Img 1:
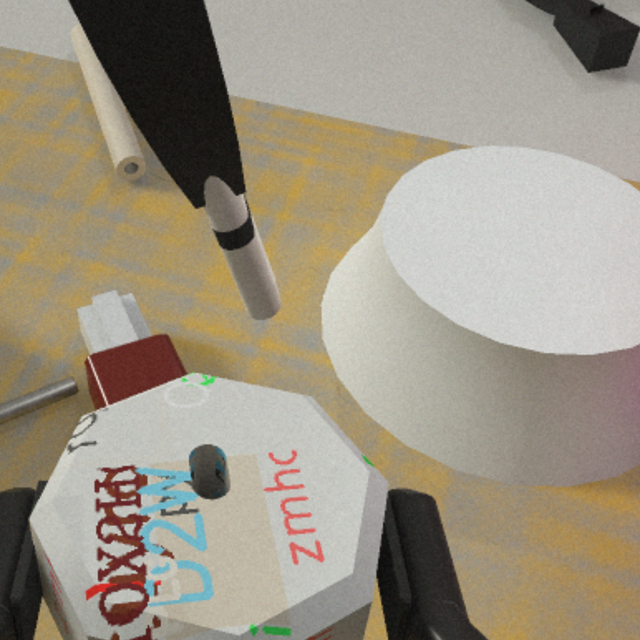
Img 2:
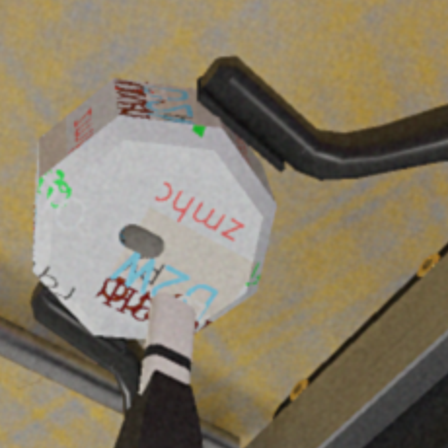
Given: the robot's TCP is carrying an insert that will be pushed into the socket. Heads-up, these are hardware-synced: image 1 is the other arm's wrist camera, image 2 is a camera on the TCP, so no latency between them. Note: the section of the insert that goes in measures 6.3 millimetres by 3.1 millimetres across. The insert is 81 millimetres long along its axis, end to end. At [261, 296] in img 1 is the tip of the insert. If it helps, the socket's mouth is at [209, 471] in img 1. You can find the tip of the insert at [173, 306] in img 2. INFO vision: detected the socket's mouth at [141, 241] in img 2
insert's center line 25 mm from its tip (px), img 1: [163, 45]
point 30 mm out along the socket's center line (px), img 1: [216, 236]
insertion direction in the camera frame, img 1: [-0.04, 0.78, 0.62]
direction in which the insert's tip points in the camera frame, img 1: [0.29, 0.71, 0.64]
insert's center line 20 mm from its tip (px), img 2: [159, 433]
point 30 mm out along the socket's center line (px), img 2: [158, 357]
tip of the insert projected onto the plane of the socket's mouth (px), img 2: [158, 219]
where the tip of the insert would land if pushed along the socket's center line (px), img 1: [249, 470]
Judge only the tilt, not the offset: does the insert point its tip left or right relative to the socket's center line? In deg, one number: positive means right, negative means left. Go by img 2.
12
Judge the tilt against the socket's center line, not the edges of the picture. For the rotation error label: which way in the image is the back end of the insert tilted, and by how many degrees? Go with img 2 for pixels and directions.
Left, 12°
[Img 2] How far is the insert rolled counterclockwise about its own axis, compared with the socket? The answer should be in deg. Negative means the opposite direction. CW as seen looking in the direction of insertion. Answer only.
-1
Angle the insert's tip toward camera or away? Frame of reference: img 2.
away
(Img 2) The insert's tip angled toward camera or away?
toward
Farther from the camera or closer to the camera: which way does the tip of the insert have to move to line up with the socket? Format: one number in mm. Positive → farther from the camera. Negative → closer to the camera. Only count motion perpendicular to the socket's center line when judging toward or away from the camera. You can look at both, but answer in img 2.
2.9
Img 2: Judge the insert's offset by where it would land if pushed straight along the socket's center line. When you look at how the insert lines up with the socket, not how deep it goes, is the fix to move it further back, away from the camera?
Yes
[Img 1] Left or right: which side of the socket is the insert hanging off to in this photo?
right
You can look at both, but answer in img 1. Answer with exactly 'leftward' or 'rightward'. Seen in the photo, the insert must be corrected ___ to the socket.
leftward
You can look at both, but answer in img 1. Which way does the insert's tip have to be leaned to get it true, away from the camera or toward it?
Toward
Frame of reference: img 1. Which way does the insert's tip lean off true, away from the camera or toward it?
Away
